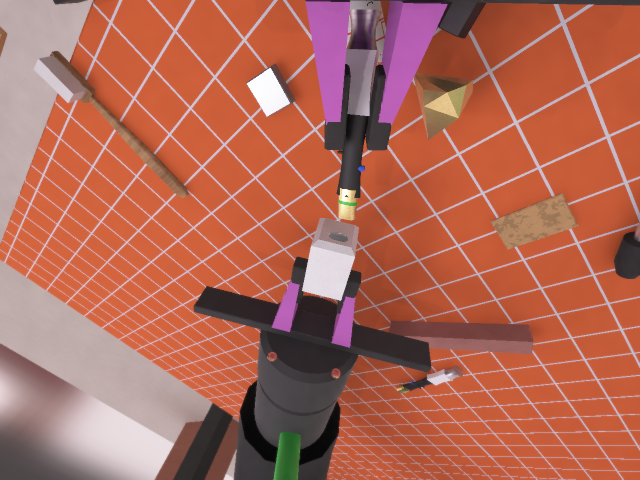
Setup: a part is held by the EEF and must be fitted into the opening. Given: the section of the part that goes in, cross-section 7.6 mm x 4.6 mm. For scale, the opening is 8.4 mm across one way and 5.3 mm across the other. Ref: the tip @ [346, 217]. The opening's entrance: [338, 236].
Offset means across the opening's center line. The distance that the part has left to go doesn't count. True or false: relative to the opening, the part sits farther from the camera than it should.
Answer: False

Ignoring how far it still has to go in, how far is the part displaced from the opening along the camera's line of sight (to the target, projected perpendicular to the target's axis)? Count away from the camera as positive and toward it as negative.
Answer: -2.3 mm

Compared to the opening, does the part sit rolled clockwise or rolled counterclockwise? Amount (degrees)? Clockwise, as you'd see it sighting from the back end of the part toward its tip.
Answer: Clockwise, 13°

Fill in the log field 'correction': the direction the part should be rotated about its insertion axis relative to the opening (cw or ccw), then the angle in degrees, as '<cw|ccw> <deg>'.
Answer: ccw 13

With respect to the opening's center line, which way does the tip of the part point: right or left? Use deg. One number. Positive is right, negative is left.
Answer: 9

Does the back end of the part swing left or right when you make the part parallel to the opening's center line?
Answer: Right

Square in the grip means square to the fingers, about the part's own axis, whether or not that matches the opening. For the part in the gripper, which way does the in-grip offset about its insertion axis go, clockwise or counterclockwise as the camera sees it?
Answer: clockwise

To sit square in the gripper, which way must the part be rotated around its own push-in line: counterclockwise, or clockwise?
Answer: It must be rotated counterclockwise, by 23 degrees.

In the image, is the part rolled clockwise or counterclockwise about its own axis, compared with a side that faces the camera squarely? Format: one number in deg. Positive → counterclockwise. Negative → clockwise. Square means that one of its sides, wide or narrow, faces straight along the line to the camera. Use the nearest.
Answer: -16

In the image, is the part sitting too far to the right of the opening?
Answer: Yes

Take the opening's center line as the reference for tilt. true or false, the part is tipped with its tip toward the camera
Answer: true
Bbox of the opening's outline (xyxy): [329, 232, 347, 241]
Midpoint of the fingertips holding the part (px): [355, 143]
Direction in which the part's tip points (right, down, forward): [-0.04, 0.87, 0.48]
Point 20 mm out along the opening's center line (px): [348, 197]
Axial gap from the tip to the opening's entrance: 12.2 mm
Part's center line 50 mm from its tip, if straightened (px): [382, 84]
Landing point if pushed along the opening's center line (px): [340, 240]
